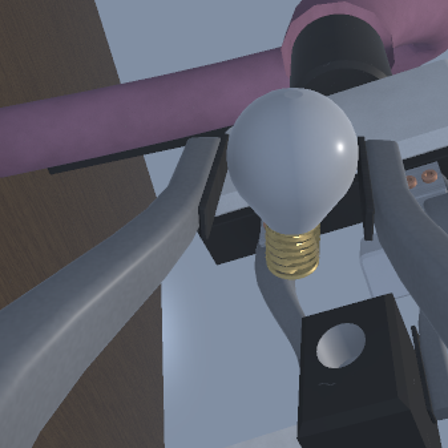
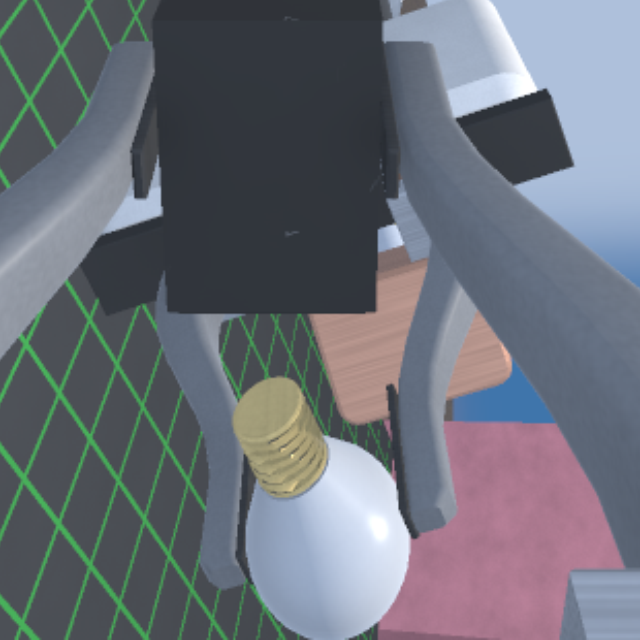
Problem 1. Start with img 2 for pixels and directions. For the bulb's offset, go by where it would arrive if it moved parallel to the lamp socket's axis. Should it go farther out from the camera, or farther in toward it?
Farther in toward the camera, 4.9 mm.
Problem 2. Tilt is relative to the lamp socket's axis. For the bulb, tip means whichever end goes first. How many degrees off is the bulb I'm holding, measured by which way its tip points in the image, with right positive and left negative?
-20.5°
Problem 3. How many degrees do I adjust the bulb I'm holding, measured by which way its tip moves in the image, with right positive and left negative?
20.5°
